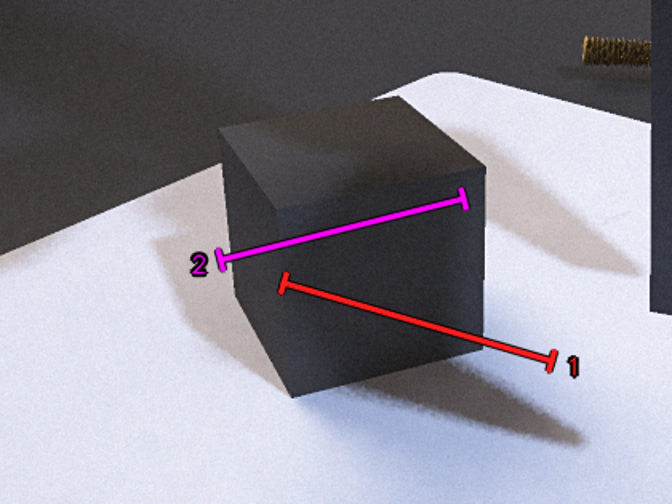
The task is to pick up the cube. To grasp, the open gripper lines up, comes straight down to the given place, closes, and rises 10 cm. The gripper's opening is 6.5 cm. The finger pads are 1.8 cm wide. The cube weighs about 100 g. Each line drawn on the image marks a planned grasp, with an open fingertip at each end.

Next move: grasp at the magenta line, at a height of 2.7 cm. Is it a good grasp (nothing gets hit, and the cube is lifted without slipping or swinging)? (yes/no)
yes
